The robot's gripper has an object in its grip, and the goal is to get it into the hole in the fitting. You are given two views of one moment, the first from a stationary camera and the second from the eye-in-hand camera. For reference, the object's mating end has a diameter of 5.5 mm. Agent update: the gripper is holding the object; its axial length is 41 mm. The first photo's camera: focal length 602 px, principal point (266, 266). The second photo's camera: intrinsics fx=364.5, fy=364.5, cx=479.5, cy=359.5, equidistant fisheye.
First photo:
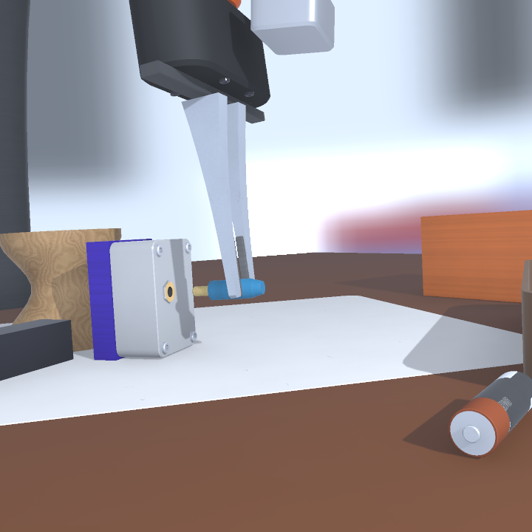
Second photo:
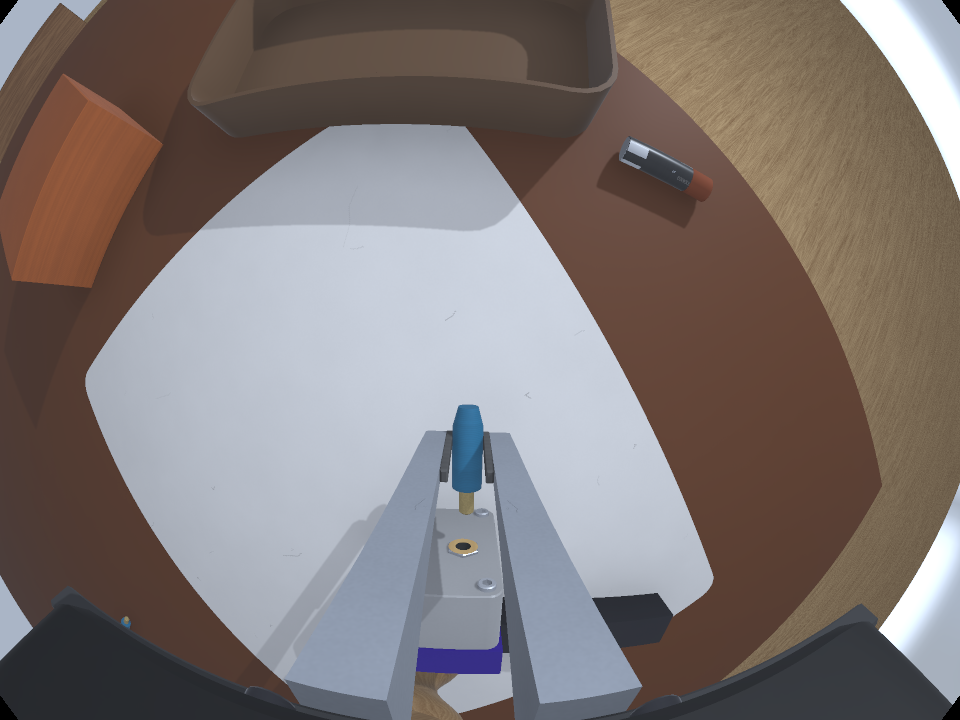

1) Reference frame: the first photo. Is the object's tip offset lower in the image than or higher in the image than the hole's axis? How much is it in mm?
0 mm

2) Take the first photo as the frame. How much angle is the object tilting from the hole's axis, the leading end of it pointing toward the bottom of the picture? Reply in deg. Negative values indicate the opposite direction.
+2

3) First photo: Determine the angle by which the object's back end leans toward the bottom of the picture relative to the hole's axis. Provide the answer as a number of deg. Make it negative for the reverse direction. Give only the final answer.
-2

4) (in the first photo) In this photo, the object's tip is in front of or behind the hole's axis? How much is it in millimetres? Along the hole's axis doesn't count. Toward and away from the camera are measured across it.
1 mm in front

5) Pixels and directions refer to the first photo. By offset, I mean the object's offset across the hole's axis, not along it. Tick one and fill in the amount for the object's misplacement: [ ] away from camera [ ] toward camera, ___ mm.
Toward camera, 1 mm
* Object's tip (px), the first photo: (193, 291)
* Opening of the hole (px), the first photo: (170, 291)
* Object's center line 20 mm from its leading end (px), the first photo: (226, 289)
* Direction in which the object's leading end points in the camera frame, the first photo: [-0.94, 0.07, 0.34]
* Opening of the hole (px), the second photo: (463, 546)
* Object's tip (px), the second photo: (466, 512)
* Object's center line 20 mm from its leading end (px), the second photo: (467, 463)
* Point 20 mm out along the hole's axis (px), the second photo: (464, 501)
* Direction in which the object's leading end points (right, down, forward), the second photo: [-0.03, 0.99, 0.10]
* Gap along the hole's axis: 15 mm
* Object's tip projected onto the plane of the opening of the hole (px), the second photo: (465, 546)
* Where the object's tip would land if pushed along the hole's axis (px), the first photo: (169, 291)
